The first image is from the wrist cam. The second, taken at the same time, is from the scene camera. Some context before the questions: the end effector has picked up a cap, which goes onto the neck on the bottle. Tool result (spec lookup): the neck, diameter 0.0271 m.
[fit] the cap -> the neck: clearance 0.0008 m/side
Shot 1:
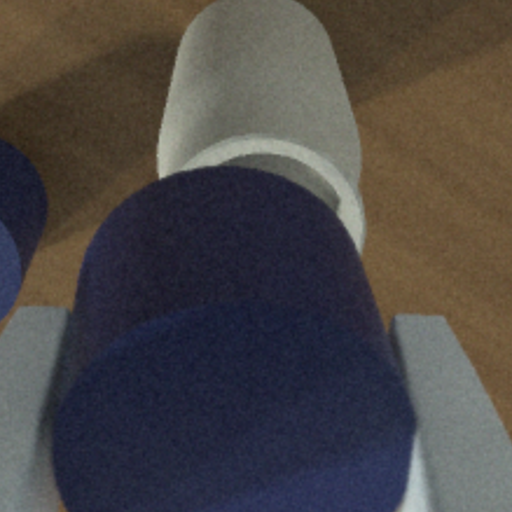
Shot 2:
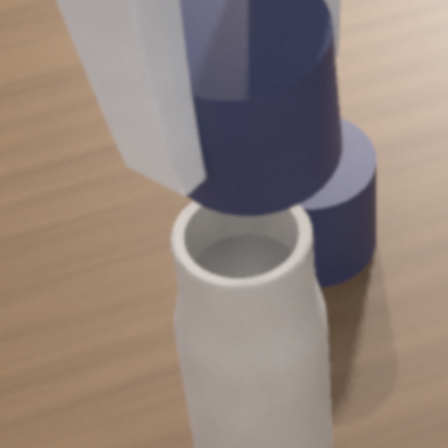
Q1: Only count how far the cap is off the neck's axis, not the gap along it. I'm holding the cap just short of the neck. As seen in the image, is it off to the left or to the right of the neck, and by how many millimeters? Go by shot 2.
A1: To the right, 4.1 mm
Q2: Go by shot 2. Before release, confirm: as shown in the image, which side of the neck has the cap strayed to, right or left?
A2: Right
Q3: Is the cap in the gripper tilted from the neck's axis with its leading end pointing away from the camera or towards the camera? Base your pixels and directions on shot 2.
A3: Away
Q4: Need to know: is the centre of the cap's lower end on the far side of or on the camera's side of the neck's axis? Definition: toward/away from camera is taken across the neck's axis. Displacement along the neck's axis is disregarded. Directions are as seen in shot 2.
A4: Far side
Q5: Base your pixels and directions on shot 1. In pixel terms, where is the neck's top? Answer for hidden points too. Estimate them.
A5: [262, 233]
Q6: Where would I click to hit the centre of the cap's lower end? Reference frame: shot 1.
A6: [221, 299]
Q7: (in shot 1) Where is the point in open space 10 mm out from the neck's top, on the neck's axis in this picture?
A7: [263, 268]
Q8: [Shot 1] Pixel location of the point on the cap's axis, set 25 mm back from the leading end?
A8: [233, 430]
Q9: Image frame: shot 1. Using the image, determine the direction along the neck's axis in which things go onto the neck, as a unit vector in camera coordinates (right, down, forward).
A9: [0.02, -0.44, 0.90]
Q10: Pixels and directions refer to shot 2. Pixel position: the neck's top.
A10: [241, 234]
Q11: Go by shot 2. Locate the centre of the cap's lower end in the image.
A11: [255, 149]
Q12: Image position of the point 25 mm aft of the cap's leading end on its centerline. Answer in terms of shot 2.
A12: [239, 51]
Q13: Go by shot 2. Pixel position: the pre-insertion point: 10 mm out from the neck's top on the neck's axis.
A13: [237, 198]
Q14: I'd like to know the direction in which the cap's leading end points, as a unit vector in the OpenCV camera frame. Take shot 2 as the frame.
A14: [0.02, 0.59, 0.81]
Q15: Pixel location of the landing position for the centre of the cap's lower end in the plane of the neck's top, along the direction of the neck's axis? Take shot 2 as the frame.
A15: [261, 221]
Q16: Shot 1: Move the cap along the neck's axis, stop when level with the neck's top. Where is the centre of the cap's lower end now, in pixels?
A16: [224, 225]
